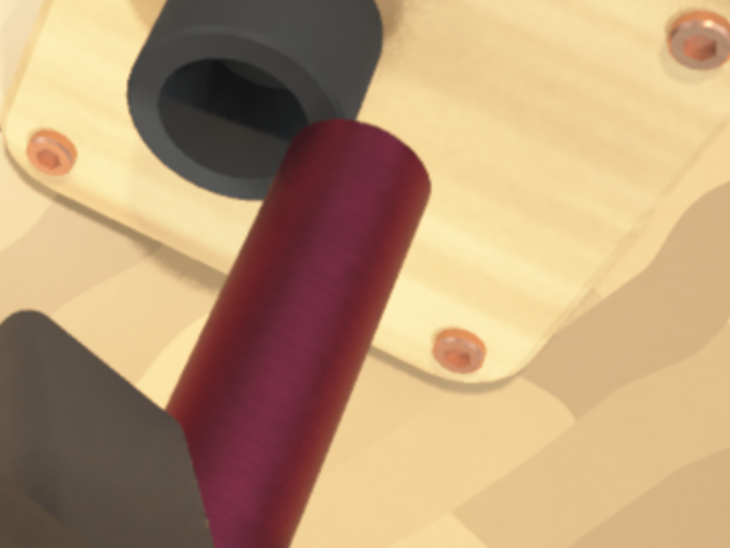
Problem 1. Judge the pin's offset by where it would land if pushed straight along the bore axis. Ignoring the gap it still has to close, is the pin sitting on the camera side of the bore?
Yes
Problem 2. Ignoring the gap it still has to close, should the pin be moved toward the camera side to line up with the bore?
No
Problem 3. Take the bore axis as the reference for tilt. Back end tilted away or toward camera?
away
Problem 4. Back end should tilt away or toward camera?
toward
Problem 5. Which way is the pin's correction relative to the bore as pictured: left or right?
Left
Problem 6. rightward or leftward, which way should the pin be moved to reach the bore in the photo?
leftward
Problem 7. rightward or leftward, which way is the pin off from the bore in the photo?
rightward
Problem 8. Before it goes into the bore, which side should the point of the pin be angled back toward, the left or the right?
It should be angled back toward the left.
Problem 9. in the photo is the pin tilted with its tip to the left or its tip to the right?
right
